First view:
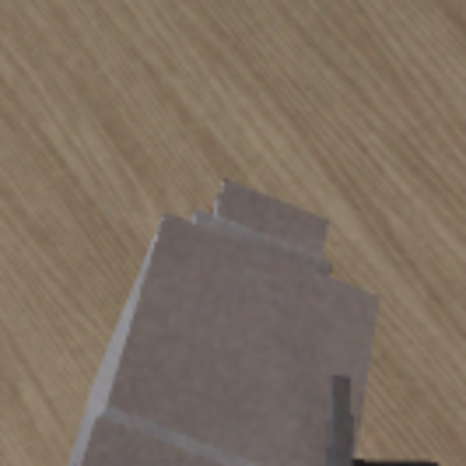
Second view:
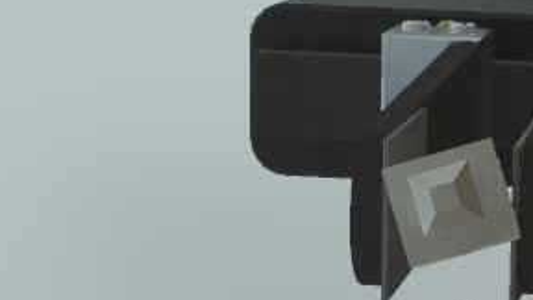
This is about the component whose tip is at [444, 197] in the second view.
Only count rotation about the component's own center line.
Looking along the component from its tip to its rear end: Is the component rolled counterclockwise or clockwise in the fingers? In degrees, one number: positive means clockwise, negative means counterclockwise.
-19
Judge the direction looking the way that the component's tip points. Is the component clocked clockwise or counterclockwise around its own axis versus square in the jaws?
clockwise
